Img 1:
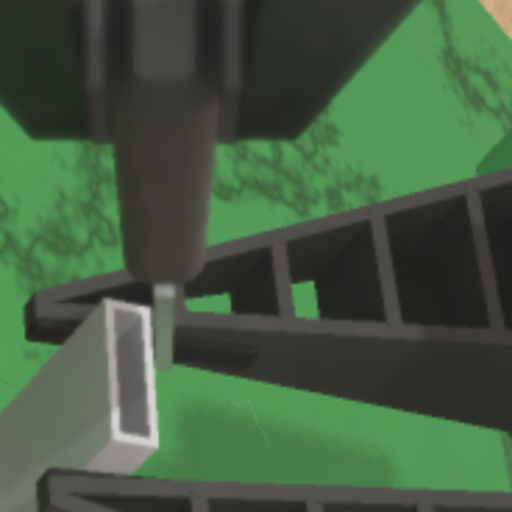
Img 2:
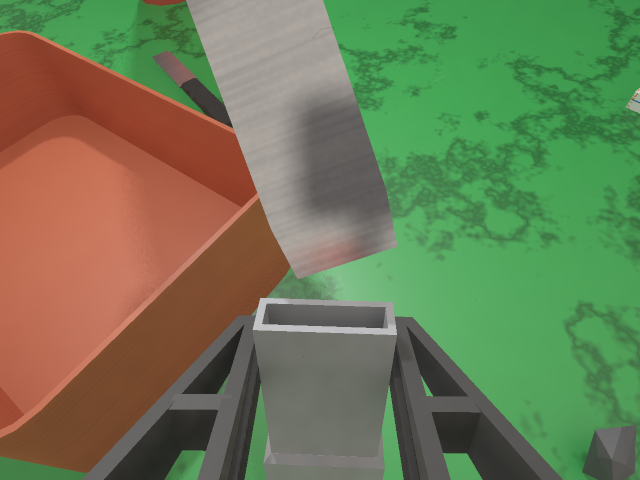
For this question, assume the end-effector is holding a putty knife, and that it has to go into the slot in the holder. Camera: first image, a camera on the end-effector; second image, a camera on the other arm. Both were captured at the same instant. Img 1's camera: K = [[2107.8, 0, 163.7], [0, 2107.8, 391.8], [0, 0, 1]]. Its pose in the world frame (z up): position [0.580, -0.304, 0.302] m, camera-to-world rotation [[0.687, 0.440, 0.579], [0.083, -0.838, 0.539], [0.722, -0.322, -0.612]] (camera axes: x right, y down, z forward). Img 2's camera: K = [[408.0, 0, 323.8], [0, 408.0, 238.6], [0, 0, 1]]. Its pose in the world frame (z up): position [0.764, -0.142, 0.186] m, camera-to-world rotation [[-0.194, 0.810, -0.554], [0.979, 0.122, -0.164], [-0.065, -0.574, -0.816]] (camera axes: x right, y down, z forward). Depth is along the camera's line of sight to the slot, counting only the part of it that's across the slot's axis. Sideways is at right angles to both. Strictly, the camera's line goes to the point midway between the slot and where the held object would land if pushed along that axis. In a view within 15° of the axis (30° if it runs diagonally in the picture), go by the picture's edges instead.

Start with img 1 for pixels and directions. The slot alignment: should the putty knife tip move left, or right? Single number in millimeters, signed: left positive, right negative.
-2.2
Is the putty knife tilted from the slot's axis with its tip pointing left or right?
Right
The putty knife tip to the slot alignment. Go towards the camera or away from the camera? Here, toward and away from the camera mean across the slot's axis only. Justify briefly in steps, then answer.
Img 1: tip at [164, 314], slot at [131, 372]
Img 2: tip at [346, 262], slot at [325, 315]
Let g be the gap along the axis, d the offset away from img 1's camera, and s the offset to the right in img 1
s ≈ -2.2 mm
In img 1 it looks 8.3 mm out along the axis: 0.64 g + 0.77 d = 8.3
In img 2 it looks 7.4 mm out along the axis: 0.68 g - 0.49 d - 0.54 s = 7.4
Solving: g = 10.6 mm, d = 2.0 mm
Answer: Towards
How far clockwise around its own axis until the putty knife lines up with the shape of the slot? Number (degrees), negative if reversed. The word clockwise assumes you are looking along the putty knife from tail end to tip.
2
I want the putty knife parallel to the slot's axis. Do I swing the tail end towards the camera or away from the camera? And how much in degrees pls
34 degrees away
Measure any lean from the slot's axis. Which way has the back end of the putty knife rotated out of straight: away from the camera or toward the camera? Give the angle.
Toward the camera, 34°
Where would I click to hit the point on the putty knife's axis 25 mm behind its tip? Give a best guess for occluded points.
[164, 279]
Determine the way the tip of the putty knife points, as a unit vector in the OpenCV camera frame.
[0.00, 0.13, 0.99]
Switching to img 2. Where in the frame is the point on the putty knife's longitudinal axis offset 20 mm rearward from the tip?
[298, 125]
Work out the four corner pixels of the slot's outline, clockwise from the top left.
[266, 303], [385, 307], [388, 328], [261, 324]
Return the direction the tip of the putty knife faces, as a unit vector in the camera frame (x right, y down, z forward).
[0.33, 0.94, 0.11]
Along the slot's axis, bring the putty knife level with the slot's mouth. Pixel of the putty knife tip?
[344, 314]
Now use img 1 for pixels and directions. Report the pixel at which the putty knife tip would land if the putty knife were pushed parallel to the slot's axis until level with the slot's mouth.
[128, 352]
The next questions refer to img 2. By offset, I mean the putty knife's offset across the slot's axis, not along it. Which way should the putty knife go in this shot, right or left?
It should go left.
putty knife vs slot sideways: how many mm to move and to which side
3.0 mm, left
